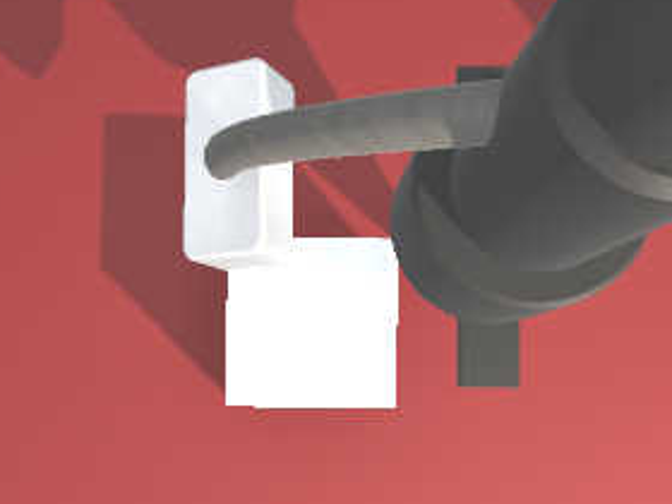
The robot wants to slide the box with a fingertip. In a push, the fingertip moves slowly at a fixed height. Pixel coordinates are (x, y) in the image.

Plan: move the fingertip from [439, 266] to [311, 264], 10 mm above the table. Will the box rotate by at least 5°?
Yes
